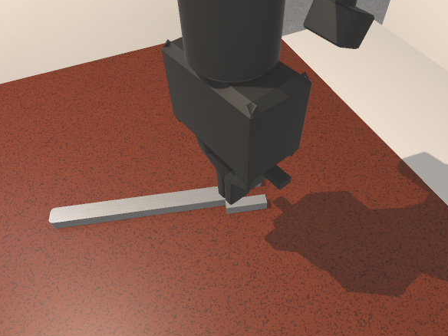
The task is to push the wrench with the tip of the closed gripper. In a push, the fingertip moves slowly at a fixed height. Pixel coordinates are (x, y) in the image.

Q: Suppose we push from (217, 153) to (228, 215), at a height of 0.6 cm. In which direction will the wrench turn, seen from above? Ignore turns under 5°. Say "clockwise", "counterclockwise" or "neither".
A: clockwise
